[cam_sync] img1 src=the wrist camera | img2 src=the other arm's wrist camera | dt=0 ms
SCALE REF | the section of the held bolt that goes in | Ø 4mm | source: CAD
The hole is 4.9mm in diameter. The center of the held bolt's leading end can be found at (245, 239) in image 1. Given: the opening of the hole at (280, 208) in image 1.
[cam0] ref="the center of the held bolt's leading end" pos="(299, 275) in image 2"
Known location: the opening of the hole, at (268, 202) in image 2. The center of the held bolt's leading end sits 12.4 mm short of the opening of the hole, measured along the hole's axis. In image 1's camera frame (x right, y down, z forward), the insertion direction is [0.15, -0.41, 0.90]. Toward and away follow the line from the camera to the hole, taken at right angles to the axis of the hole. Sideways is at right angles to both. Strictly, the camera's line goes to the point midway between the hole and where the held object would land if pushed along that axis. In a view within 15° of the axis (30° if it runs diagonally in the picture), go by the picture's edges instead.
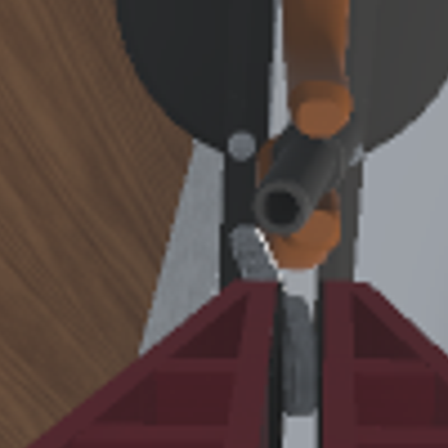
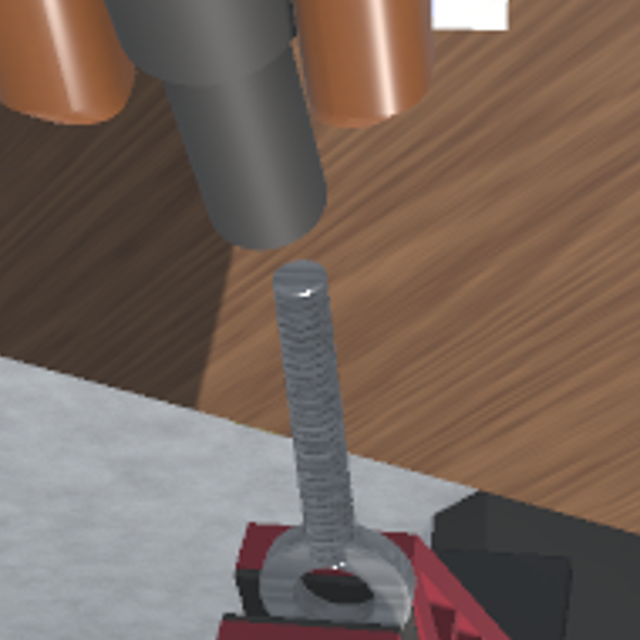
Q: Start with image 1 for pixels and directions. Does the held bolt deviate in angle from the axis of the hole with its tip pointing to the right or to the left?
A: left
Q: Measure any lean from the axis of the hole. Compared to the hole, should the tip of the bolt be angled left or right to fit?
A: Right.
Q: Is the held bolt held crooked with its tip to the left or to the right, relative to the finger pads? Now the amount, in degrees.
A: 12.6 deg left
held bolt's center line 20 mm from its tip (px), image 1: (275, 309)
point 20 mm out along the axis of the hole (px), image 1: (246, 265)
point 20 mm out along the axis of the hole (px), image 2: (312, 349)
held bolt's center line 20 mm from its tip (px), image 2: (324, 483)
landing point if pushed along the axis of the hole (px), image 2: (271, 179)
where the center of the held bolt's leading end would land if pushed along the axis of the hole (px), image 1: (266, 205)
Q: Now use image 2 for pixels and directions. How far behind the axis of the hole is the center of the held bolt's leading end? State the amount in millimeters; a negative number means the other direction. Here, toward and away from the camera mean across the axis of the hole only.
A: 2
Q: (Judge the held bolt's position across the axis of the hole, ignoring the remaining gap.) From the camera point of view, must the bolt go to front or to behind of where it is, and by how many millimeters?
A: To front, 2 mm
